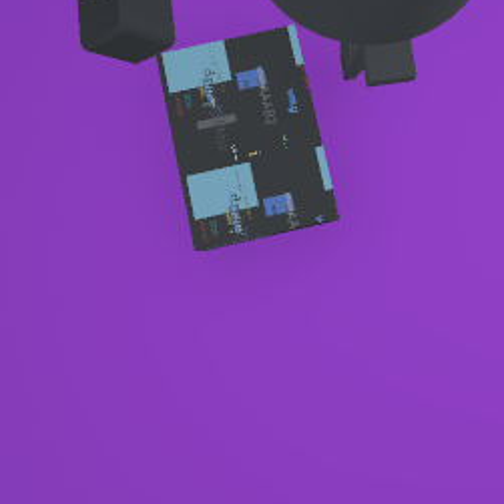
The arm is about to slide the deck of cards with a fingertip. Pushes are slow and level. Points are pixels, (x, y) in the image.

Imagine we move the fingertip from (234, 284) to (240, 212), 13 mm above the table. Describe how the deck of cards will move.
It slides along with almost no turn.

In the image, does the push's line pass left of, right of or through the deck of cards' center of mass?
Through it

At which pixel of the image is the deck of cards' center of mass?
(248, 138)

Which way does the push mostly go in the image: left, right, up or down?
up
